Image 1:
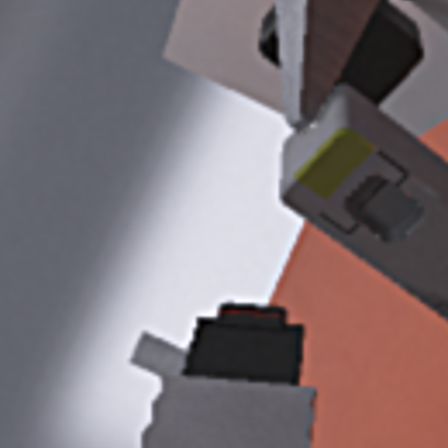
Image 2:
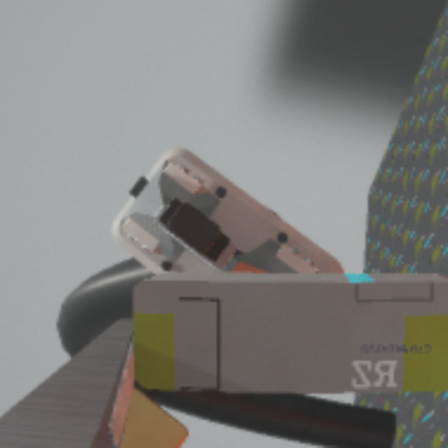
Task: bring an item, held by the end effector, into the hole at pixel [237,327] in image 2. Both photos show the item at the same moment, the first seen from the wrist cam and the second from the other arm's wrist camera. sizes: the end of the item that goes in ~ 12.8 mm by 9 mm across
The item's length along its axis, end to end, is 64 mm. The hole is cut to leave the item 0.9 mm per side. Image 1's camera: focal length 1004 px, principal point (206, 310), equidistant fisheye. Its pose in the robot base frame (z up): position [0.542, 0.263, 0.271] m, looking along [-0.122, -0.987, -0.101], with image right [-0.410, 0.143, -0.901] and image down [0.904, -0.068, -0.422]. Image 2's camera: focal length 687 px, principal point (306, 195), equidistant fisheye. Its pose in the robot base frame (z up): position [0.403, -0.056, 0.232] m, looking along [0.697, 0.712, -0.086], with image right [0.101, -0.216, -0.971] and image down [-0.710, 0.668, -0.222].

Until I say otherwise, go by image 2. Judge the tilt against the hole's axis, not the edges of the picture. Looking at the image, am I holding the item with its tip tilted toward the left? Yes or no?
No

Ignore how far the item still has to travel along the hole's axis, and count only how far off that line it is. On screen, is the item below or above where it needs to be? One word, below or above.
above

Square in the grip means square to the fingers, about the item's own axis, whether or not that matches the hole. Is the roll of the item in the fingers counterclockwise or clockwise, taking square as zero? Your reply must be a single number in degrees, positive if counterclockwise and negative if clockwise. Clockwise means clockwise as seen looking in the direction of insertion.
-1

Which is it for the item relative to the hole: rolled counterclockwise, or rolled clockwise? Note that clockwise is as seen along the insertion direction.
counterclockwise

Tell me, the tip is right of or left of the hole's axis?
left

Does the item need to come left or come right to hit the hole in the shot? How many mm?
Right, 14.3 mm

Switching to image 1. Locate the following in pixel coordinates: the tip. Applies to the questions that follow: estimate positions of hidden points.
(252, 324)

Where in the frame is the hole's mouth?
(384, 209)

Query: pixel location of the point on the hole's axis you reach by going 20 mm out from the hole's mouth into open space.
(390, 265)

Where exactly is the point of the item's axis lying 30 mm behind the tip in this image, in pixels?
(235, 416)

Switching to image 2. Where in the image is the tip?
(193, 227)

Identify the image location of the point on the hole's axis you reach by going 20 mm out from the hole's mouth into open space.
(245, 315)

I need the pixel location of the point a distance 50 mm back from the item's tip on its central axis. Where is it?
(198, 240)

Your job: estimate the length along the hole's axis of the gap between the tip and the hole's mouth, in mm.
28.0 mm

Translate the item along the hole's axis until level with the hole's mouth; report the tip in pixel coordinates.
(173, 229)

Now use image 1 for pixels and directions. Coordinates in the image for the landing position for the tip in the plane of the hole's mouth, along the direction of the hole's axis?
(260, 241)
